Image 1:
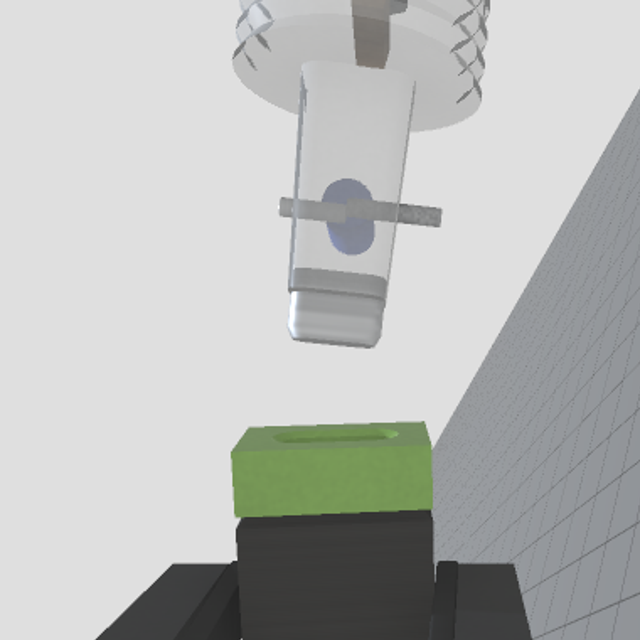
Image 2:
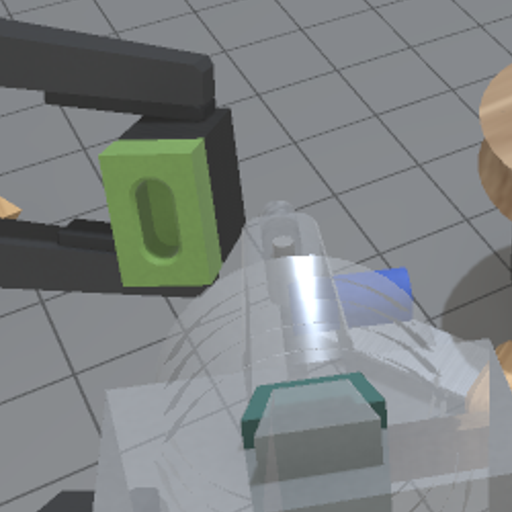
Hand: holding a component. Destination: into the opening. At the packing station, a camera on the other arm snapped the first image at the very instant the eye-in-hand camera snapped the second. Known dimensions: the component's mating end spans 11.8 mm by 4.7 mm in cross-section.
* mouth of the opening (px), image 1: [335, 435]
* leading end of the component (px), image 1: [333, 342]
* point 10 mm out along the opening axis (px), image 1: [331, 341]
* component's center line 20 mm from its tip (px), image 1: [348, 188]
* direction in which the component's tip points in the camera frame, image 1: [-0.09, 0.99, -0.09]
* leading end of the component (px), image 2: [279, 235]
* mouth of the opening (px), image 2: [156, 222]
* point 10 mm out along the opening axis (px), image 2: [133, 250]
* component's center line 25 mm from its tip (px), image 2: [295, 340]
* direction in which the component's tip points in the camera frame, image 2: [-0.24, -0.50, 0.83]
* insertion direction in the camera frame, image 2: [0.01, -0.41, 0.91]
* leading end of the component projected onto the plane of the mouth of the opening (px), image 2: [290, 213]
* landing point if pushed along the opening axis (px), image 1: [335, 405]

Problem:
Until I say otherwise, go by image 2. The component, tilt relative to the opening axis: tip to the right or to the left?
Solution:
left

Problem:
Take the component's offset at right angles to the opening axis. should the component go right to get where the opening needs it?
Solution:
no

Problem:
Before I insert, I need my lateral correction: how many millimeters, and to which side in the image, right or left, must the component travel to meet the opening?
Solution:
18.9 mm, left

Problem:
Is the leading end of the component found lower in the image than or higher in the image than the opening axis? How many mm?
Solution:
1.3 mm higher

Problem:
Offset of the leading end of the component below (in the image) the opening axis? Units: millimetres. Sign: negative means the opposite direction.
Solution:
-1.3

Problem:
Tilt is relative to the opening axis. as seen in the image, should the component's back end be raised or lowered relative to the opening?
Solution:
it should be raised.

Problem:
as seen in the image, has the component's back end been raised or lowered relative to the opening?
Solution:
it's been lowered.
